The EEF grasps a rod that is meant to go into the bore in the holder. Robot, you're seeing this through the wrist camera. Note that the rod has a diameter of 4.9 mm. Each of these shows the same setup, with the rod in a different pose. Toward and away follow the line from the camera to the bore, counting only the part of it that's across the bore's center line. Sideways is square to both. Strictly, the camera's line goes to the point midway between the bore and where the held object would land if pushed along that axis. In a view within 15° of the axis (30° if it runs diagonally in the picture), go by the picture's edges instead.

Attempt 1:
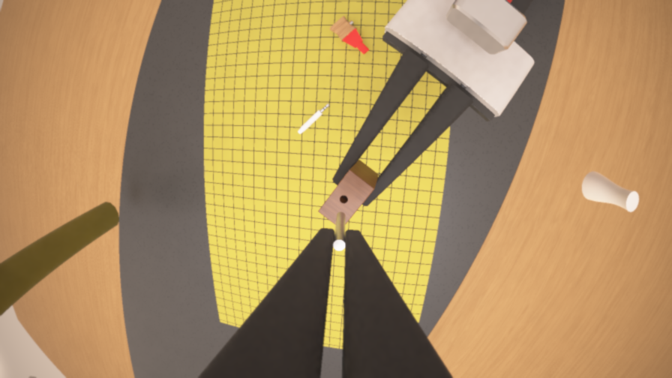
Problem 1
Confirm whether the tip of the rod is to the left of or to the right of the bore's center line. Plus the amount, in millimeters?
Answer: 3.6 mm right
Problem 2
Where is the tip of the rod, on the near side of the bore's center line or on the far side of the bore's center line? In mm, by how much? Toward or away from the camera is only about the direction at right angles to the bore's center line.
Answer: 2.5 mm to the far side
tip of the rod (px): [340, 216]

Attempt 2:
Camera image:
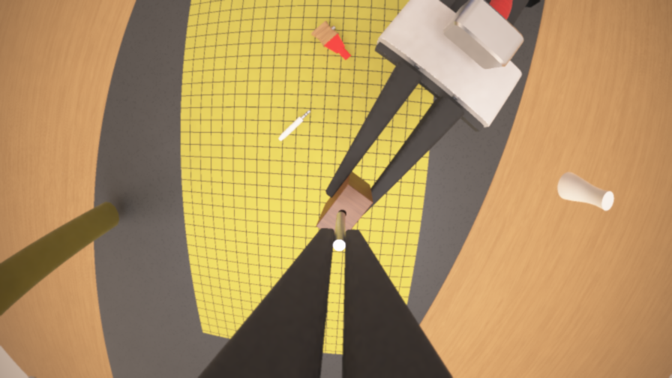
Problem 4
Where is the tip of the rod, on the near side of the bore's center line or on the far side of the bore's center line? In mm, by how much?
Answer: 4.2 mm to the near side
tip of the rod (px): [340, 216]

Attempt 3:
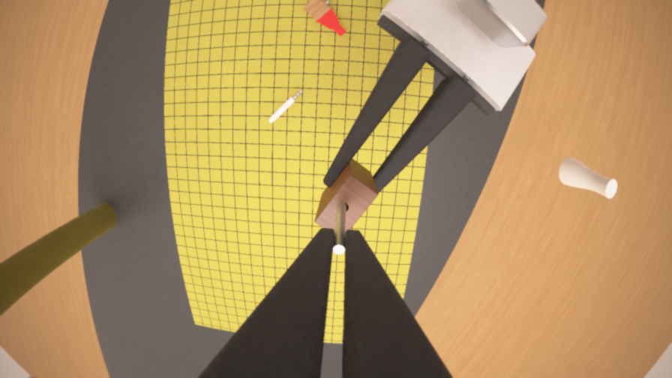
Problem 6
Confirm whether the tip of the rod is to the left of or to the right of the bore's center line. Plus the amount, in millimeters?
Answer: 1.3 mm left
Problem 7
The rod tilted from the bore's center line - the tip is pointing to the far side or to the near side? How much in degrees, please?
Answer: 8 degrees to the near side
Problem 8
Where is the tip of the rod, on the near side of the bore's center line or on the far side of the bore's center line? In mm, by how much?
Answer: 0.7 mm to the near side
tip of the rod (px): [341, 206]

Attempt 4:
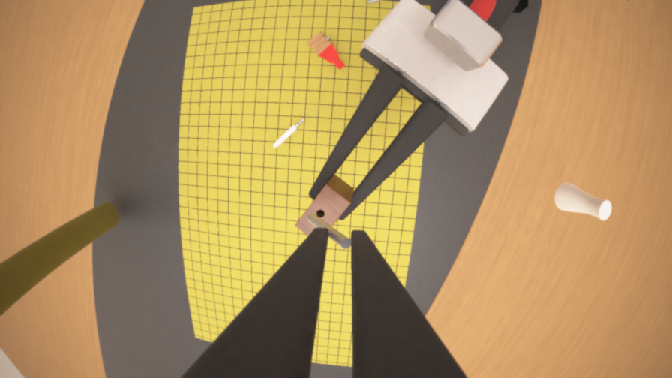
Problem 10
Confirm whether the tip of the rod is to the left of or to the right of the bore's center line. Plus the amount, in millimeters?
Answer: 1.4 mm left
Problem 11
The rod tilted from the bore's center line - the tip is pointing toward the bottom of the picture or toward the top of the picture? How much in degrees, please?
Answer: 3 degrees up
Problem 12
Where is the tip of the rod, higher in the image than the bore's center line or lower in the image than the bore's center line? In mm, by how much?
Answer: 3.4 mm higher
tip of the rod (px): [311, 217]
